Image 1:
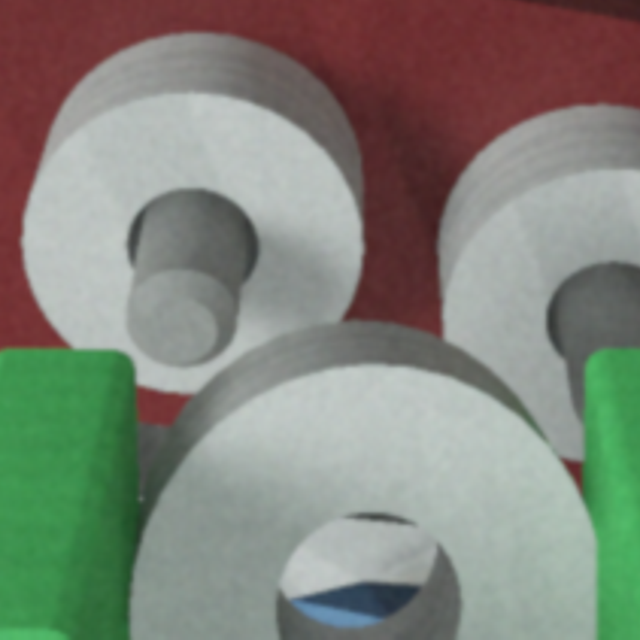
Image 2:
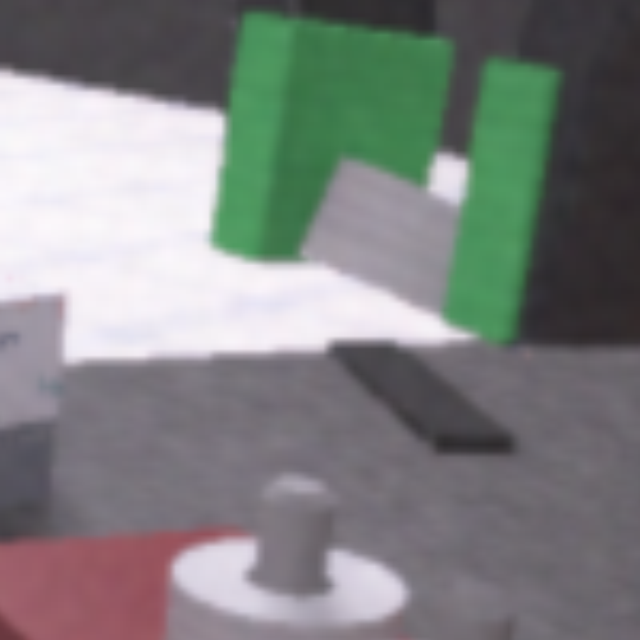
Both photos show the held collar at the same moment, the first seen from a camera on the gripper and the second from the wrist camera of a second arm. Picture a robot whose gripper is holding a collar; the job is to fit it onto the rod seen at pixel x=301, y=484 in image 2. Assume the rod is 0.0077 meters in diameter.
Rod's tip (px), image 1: (179, 330)
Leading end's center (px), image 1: (352, 539)
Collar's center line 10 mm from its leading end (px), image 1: (369, 606)
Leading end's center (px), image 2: (414, 306)
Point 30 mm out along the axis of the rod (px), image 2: (336, 199)
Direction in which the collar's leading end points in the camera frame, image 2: [-0.41, 0.91, 0.00]
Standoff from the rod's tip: 21.7 mm
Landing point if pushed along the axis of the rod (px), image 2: (385, 518)
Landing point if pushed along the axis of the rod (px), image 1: (354, 321)
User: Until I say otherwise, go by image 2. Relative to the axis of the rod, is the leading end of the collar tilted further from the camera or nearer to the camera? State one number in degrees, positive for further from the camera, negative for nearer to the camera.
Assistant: -11.1
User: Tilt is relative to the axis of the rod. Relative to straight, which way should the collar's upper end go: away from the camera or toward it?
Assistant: Its upper end should go toward the camera.
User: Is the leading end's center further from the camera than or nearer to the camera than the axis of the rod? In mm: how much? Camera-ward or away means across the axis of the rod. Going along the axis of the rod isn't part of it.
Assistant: Nearer, 7.7 mm
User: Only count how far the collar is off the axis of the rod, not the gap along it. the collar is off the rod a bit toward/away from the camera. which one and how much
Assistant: toward, 7.7 mm
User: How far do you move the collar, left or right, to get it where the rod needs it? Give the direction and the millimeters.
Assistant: 8.9 mm left
